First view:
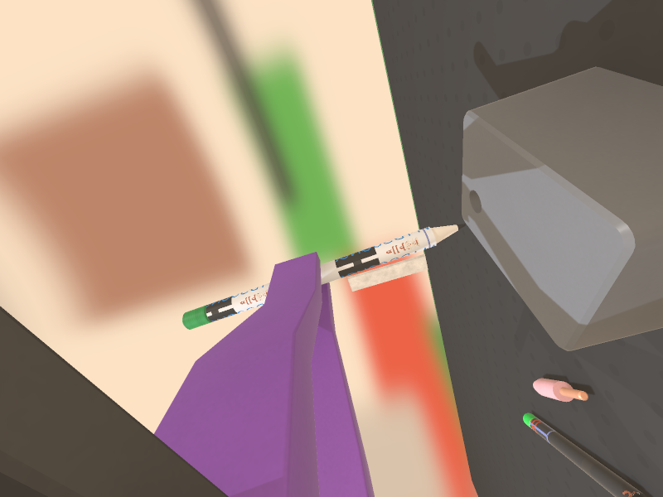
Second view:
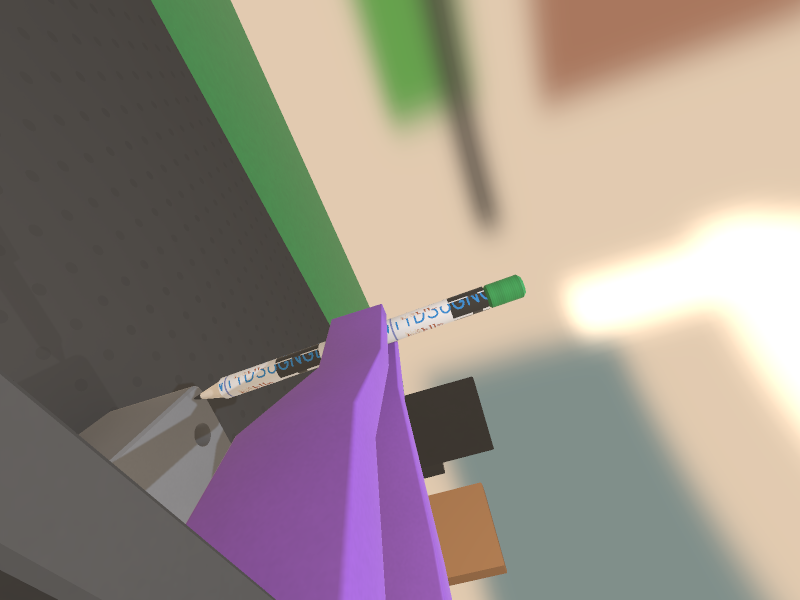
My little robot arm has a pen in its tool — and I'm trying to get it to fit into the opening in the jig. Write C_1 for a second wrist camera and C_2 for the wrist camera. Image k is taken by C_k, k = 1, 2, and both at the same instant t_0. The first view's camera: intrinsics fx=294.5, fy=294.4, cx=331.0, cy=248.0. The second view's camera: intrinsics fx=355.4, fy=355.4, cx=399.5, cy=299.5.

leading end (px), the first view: [465, 224]
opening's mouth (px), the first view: [475, 201]
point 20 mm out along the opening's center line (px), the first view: [419, 219]
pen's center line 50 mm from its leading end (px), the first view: [345, 266]
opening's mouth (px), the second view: [202, 434]
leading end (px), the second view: [194, 398]
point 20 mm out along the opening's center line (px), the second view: [250, 420]
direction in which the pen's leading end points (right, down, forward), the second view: [-0.93, 0.33, 0.13]
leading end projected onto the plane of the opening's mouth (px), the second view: [191, 399]
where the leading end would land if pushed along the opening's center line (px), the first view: [469, 223]
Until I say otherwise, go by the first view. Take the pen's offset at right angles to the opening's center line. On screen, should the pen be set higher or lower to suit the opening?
higher
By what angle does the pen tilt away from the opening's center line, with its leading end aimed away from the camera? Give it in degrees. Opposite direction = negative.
-1
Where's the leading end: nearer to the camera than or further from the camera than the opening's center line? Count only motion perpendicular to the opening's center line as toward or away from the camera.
further
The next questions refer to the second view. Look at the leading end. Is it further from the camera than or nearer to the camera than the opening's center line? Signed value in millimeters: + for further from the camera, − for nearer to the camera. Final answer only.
-2.4
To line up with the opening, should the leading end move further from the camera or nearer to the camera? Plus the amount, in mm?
further, 2.4 mm
